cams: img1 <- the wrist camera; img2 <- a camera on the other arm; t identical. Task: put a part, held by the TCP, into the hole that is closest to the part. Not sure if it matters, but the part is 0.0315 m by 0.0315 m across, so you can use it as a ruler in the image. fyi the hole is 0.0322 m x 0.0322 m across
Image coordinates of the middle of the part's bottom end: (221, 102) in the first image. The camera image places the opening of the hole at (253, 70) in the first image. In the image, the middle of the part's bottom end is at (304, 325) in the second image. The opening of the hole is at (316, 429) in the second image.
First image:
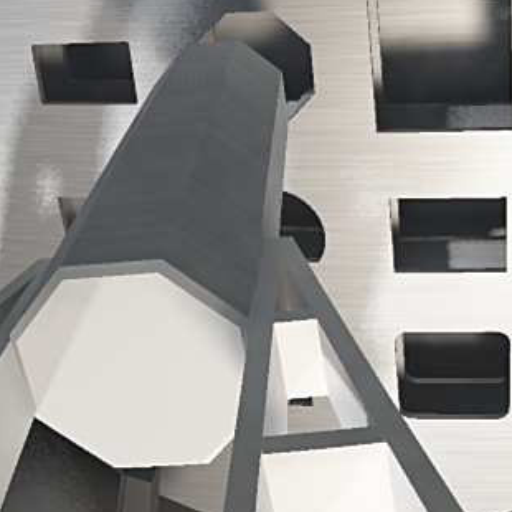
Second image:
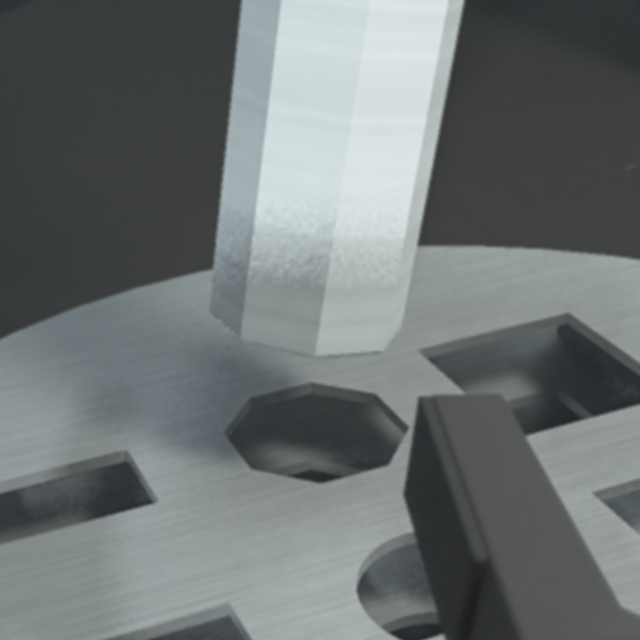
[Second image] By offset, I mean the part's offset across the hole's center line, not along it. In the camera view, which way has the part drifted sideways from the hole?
To the left

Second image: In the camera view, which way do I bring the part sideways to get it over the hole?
To the right

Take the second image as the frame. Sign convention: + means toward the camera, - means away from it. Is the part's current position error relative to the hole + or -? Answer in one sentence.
The error is +.

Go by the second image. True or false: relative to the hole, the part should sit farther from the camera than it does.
True

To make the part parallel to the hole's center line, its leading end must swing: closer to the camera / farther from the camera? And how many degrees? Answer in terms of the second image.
8° farther
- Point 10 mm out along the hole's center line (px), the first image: (244, 83)
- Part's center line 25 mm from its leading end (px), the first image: (210, 136)
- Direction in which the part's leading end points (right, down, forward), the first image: [-0.05, -0.24, 0.97]
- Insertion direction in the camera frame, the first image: [0.13, -0.31, 0.94]
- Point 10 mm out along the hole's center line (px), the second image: (316, 384)
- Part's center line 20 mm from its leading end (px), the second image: (321, 213)
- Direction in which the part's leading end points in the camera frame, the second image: [-0.09, 0.87, 0.49]
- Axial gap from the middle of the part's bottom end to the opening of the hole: 22.8 mm
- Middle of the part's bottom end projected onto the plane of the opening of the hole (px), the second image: (304, 433)
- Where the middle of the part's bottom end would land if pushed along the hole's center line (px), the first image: (244, 71)
